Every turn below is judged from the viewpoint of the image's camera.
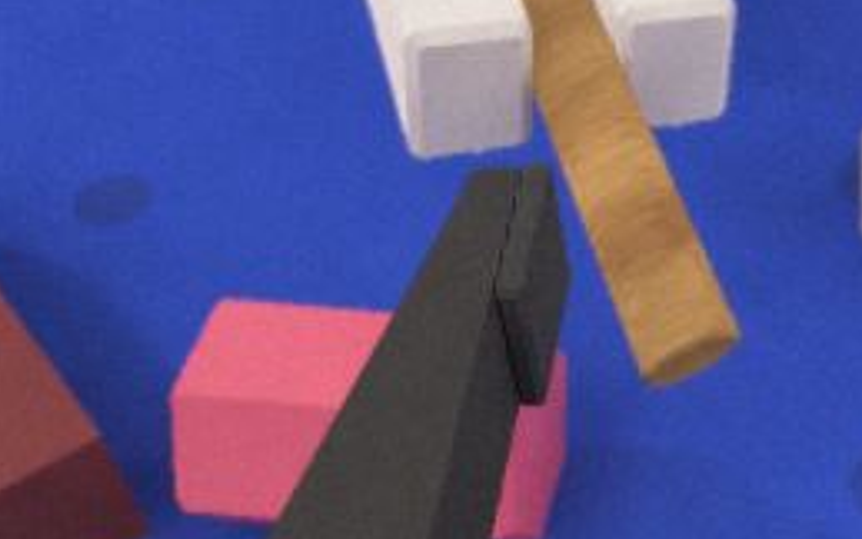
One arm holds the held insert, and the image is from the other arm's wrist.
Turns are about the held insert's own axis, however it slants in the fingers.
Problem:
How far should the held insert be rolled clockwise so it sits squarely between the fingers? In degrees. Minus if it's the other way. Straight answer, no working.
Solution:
+27
